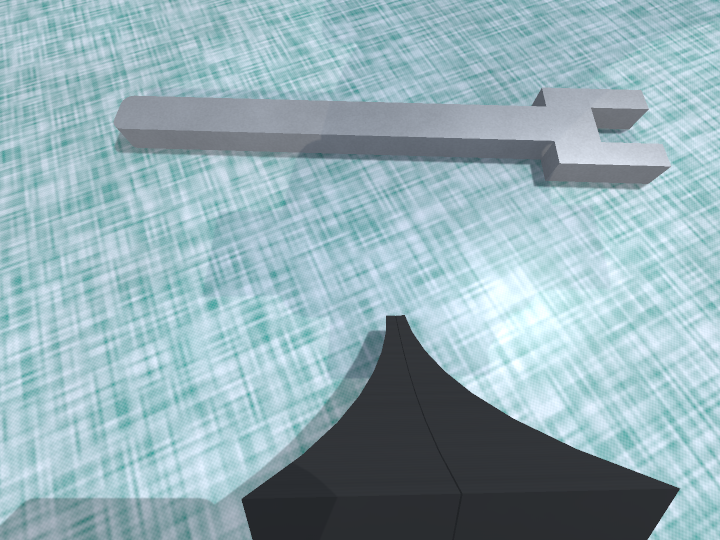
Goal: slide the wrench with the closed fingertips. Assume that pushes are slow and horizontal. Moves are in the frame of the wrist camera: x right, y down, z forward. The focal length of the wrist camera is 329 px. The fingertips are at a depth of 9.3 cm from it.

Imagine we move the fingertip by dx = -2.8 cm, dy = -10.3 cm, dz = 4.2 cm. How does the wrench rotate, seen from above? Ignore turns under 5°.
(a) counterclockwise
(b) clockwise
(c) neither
b

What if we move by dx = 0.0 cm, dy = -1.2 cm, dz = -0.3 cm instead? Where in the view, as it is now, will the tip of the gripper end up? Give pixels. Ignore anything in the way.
(395, 288)
